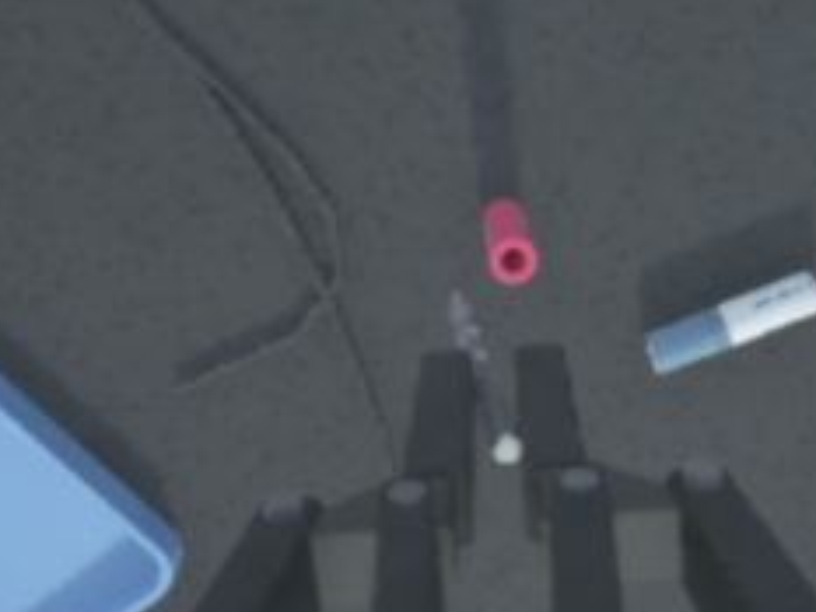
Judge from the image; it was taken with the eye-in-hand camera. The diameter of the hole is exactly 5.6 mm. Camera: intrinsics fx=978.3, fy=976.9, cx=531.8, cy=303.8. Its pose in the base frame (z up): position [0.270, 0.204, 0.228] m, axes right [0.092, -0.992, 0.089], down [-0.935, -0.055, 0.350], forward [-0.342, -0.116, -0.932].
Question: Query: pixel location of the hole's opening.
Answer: [513, 261]
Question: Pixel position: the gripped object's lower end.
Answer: [456, 301]
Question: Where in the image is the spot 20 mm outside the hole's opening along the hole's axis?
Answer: [521, 293]
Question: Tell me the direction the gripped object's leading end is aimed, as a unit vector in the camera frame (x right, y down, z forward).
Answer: [-0.20, -0.36, 0.91]
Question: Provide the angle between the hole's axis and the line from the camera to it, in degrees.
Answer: 18.5°
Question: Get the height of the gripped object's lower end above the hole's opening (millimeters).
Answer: 3 mm
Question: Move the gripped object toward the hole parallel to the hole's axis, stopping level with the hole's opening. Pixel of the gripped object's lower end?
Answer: [456, 295]
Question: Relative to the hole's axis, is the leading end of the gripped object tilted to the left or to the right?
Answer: Left
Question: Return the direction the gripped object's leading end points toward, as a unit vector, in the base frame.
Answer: [0.01, 0.11, -0.99]
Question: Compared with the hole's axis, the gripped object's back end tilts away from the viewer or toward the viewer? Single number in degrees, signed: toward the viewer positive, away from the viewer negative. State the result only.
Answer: -1.8
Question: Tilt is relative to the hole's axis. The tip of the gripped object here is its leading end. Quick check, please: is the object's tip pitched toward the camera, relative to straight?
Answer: Yes
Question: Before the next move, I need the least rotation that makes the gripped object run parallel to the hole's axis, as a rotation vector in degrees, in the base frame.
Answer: [-6, 1, 0]
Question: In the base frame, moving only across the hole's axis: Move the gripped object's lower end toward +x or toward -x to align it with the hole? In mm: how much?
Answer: +x, 8 mm
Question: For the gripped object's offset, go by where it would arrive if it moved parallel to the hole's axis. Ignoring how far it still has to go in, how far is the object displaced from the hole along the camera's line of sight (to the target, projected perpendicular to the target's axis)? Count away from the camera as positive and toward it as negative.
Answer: +6 mm
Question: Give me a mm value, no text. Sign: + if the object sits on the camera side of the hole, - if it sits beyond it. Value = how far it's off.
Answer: -6
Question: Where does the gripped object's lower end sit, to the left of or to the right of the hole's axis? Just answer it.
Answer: Left
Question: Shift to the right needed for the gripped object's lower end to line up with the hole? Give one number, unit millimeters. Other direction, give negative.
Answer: 13
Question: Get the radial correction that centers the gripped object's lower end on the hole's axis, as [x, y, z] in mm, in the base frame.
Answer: [8.4, -11.5, 0.0]
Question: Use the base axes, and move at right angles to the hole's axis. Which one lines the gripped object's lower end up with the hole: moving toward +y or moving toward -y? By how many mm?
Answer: -y, 11 mm
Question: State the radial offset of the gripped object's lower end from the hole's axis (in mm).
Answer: 14 mm
